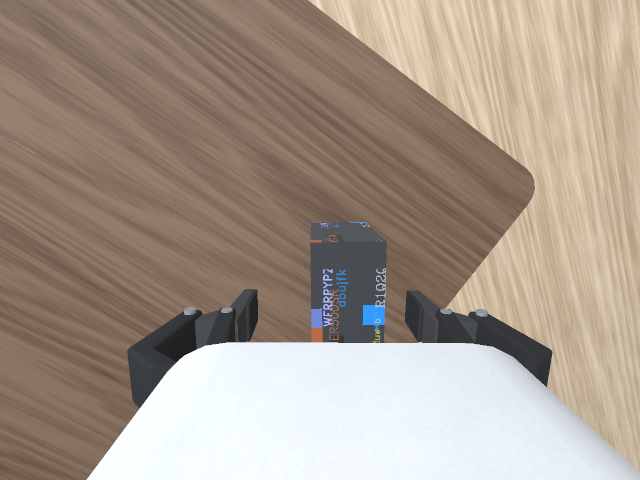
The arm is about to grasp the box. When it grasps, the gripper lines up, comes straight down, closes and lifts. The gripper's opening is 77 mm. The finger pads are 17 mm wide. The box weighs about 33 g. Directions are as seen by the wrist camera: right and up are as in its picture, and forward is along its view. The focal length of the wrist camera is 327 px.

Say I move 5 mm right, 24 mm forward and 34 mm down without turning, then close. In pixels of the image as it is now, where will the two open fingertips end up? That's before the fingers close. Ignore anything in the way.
[273, 354] and [402, 354]

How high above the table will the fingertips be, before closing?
22 mm

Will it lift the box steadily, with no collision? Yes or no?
No
